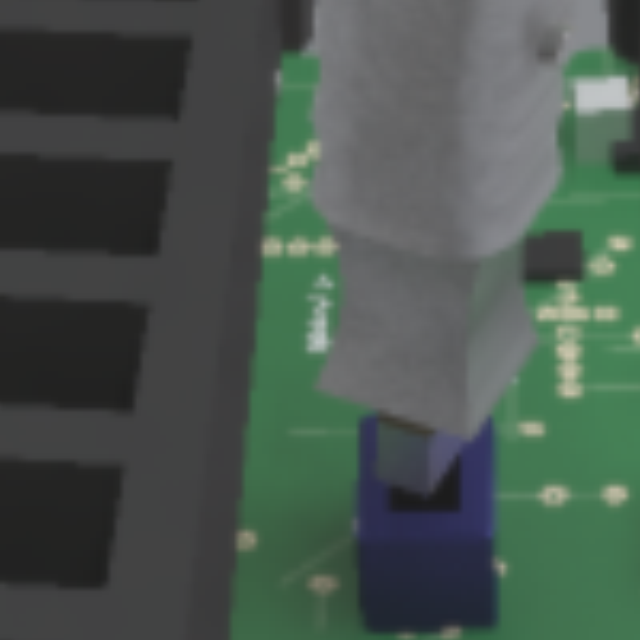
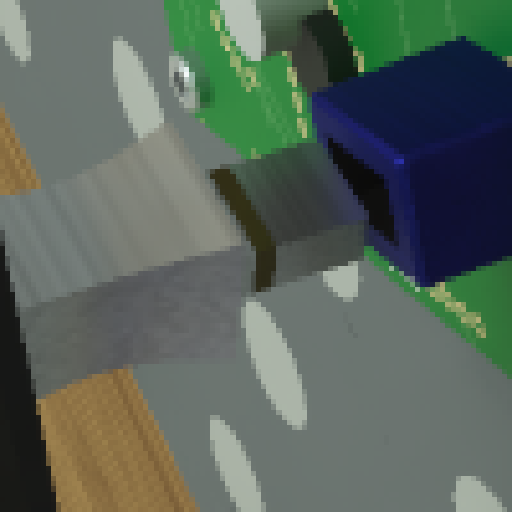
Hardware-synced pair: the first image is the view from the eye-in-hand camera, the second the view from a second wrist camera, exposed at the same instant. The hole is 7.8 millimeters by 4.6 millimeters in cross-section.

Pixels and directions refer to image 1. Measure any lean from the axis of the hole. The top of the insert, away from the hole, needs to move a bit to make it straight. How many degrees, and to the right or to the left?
4° to the left
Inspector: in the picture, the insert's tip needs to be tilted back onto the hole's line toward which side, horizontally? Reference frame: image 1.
Right
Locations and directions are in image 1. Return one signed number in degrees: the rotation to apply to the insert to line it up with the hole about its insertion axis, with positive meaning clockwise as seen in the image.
-24
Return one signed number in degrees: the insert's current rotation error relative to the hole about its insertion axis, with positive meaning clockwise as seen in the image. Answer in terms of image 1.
24
